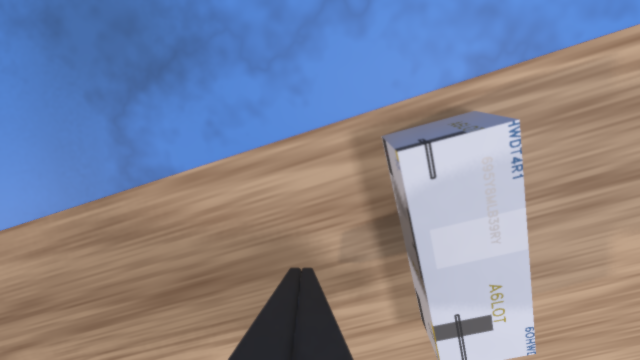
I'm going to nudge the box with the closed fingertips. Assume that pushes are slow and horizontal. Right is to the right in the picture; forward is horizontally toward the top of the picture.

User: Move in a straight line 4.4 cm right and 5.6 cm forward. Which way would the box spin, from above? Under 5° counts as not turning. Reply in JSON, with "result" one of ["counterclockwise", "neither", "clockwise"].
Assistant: {"result": "clockwise"}
